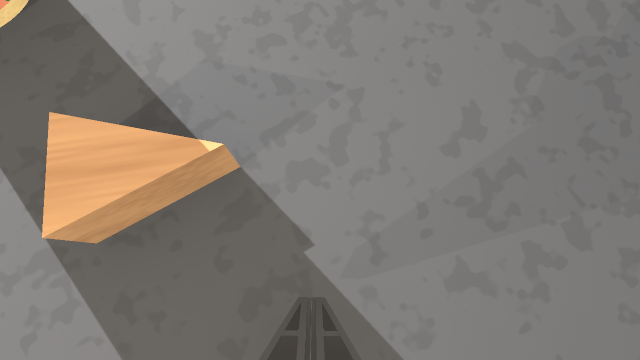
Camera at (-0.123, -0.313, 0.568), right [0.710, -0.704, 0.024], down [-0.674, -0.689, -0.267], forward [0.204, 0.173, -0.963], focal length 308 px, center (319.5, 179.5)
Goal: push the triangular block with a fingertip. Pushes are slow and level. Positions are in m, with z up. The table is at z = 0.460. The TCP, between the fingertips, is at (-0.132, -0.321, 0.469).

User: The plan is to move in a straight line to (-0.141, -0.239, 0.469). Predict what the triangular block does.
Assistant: It slides, and turns counterclockwise by about 40° (seen from above).

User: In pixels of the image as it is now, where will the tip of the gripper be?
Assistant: (125, 143)

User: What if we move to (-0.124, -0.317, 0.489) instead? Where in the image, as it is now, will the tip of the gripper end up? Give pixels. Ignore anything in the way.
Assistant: (321, 280)
